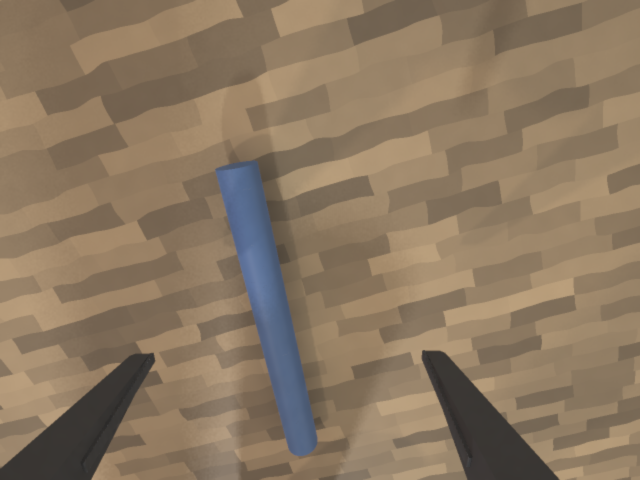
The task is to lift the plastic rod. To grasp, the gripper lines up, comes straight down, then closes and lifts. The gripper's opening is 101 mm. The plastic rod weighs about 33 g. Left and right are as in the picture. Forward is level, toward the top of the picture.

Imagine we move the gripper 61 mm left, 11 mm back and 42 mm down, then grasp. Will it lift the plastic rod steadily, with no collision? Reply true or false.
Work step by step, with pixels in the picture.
Open fingertips: (70, 318) and (274, 317)
Their height above the table: 3 mm
Way in: a finger hits the plastic rod at (272, 334).
Answer: false
